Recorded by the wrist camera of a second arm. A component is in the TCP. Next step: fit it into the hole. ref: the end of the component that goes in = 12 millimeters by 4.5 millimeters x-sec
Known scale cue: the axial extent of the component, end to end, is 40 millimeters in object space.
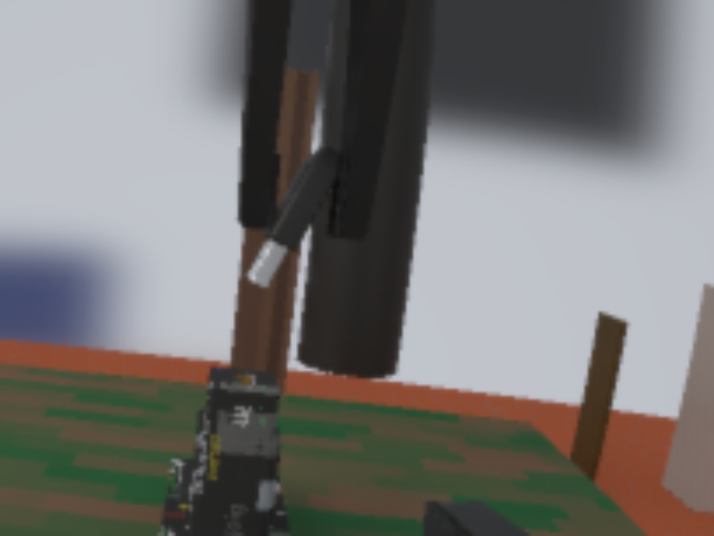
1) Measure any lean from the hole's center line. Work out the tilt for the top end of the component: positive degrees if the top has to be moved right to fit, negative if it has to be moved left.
-23.2°
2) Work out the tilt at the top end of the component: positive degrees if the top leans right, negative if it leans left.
+23.2°
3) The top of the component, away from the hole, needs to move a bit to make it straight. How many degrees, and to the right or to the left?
23.2° to the left
